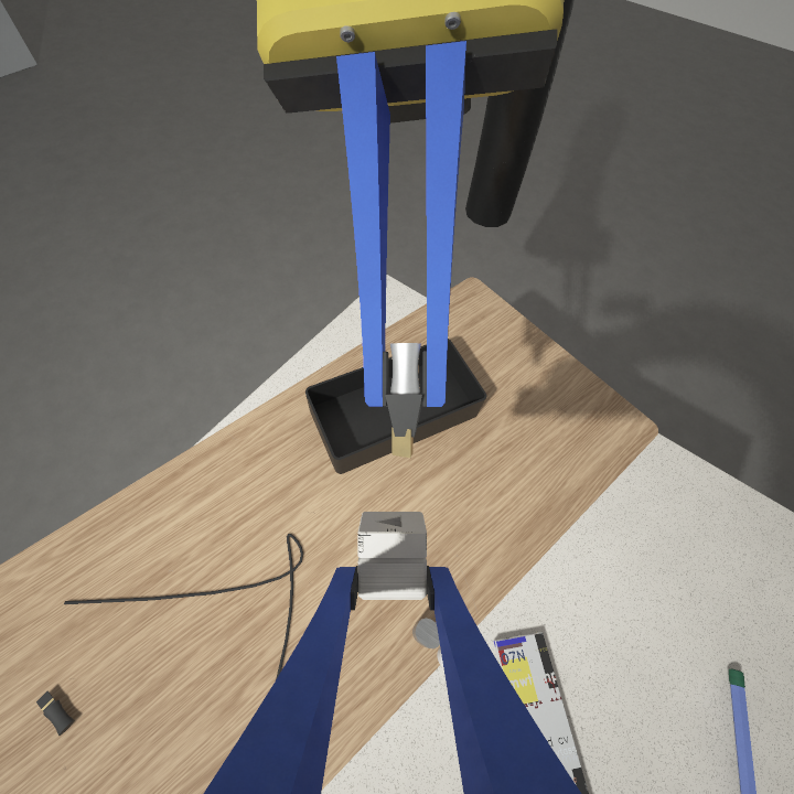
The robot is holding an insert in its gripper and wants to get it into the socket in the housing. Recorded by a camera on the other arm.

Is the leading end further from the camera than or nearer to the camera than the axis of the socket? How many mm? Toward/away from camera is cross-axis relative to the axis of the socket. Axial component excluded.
10.3 mm further
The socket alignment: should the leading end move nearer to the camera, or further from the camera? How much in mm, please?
10.3 mm nearer
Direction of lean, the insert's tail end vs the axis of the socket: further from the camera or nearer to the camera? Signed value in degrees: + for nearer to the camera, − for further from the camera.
0.0
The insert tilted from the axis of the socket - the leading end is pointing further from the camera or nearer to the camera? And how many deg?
0.0°
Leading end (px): (405, 455)
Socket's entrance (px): (392, 521)
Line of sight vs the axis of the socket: 70.0°
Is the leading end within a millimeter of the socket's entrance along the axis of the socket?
No
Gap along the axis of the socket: 21.7 mm
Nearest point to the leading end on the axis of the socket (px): (392, 461)
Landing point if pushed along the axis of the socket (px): (405, 511)
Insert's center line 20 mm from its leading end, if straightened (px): (405, 403)
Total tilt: 0.0°
